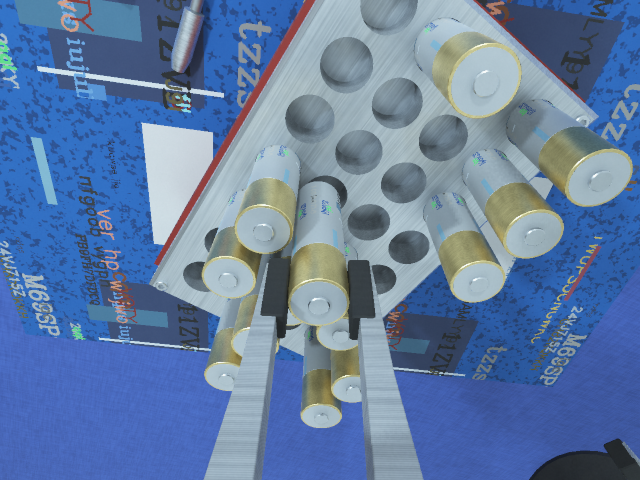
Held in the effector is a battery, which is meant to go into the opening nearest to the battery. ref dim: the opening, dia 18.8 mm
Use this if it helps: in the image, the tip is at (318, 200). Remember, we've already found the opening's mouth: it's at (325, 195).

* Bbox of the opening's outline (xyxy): [303, 175, 347, 215]
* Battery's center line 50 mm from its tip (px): (318, 272)
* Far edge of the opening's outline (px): (324, 215)
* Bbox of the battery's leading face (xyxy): [296, 180, 339, 219]
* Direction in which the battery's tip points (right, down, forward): [-0.01, -0.55, 0.84]
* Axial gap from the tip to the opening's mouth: 1.7 mm
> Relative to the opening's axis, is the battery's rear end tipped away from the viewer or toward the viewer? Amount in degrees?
Toward, 1 degree
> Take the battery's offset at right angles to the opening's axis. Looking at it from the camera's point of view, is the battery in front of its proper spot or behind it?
behind
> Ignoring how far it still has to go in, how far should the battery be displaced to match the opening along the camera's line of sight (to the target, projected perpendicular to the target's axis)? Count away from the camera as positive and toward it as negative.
-1.5 mm
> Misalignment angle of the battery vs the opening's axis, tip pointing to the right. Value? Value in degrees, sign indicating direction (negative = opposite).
-1
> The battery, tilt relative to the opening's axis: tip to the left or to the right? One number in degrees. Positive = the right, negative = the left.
-1
